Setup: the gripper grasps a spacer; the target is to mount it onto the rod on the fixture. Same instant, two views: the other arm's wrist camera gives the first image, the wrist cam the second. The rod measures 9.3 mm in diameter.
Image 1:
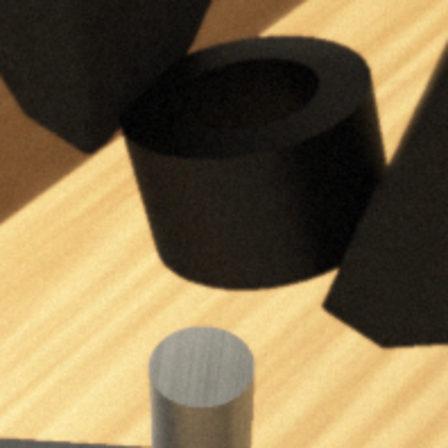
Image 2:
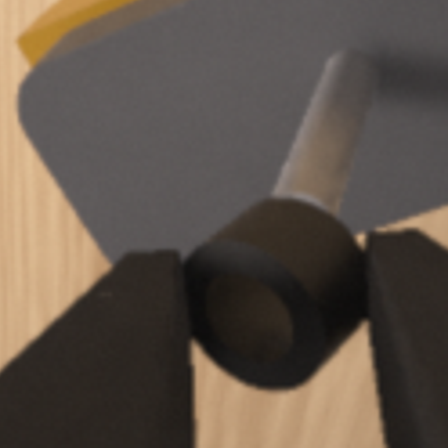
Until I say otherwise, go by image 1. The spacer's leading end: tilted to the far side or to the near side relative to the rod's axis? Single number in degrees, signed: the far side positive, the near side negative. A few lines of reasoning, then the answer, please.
If it were straight, the spacer would be seen about 44° from end-on
It's seen about 59° from end-on
Its back end leans 59 - 44 = 15° to the far side, so its leading end points to the near side
Answer: -15
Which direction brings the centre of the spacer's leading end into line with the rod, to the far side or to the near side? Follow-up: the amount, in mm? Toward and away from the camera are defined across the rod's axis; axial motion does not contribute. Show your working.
Image 1: leading end at (276, 222), rod at (202, 365)
Image 2: leading end at (302, 269), rod at (298, 221)
Let g be the gap along the axis, d the offset away from image 1's camera, and s the offset to the right in image 1
s ≈ 5.9 mm
In image 1 it looks 11.8 mm out along the axis: 0.63 g + 0.78 d - 0.03 s = 11.8
In image 2 it looks 5.4 mm out along the axis: 0.59 g - 0.53 d - 0.6 s = 5.4
Solving: g = 16.8 mm, d = 1.8 mm
Answer: Near side, 1.8 mm
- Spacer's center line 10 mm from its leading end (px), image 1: (251, 116)
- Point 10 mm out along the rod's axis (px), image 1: (202, 291)
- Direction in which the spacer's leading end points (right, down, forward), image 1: [0.09, 0.80, 0.59]
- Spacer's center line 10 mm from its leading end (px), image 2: (258, 309)
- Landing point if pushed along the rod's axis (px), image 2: (327, 195)
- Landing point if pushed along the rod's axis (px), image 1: (269, 351)
